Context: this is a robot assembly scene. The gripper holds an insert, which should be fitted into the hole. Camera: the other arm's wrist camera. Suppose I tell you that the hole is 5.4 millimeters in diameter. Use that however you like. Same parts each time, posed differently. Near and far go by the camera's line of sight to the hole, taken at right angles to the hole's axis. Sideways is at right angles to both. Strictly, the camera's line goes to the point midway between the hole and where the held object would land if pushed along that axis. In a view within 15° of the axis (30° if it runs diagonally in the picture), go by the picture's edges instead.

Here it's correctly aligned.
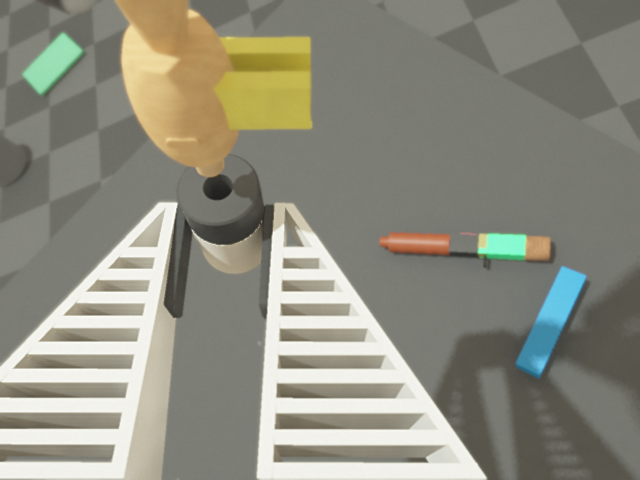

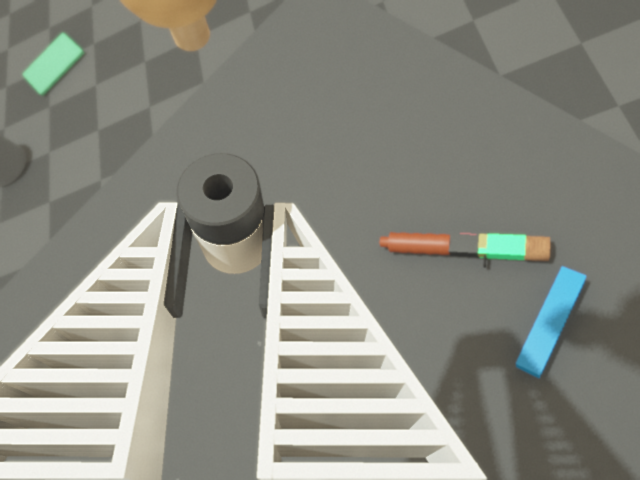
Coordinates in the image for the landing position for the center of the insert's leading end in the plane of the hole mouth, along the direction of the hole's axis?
(227, 161)

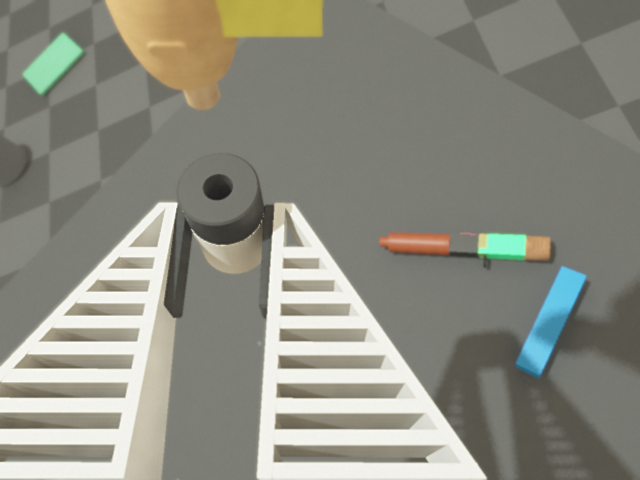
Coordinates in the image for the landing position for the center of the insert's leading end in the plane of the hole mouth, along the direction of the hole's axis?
(226, 176)

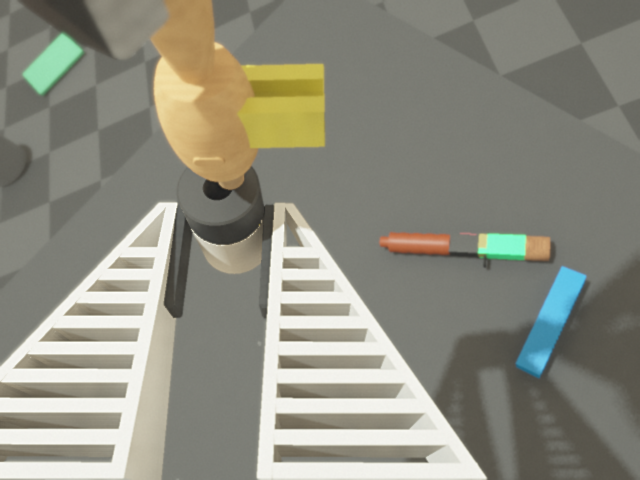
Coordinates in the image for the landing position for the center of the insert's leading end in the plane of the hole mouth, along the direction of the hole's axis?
(231, 178)

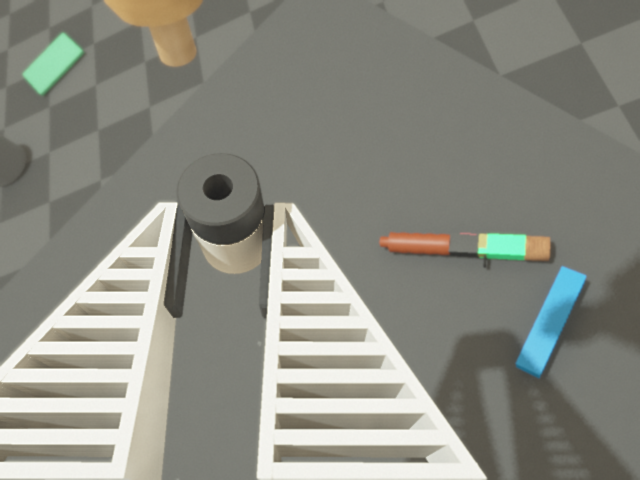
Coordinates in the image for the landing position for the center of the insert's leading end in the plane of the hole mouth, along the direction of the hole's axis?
(217, 173)

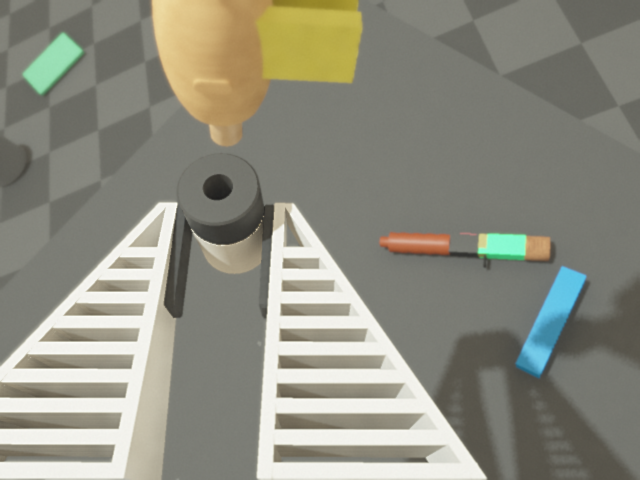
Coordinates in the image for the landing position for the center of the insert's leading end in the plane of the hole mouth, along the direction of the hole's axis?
(240, 187)

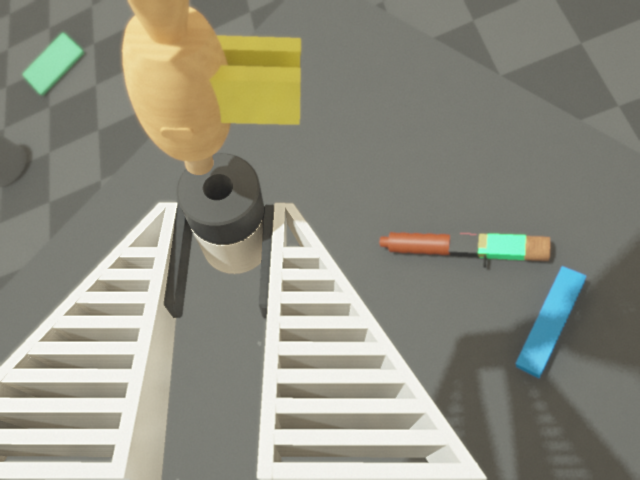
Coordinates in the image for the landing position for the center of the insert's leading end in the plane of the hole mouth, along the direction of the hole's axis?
(204, 178)

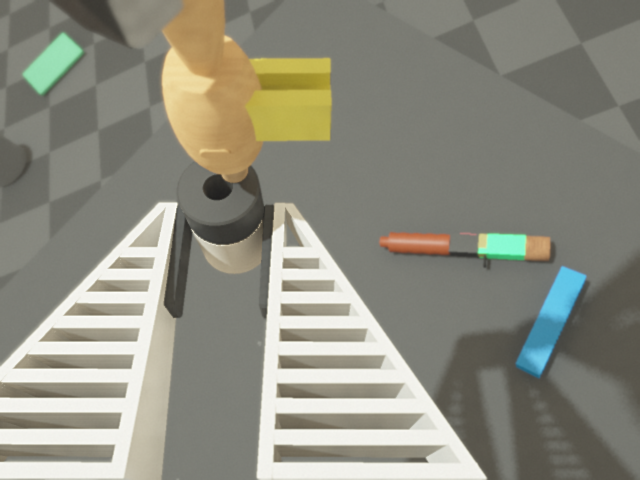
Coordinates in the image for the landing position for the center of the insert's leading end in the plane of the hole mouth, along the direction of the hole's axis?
(234, 172)
